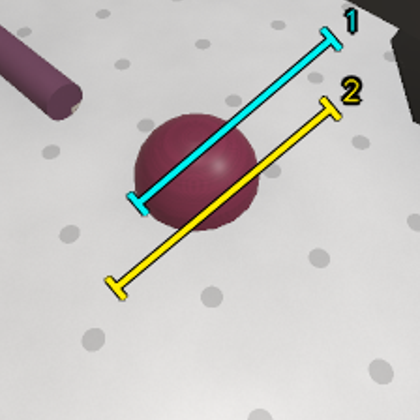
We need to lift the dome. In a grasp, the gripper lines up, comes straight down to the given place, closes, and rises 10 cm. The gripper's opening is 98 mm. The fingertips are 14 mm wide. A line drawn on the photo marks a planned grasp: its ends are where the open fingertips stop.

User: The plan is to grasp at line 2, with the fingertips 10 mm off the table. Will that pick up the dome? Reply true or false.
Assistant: false
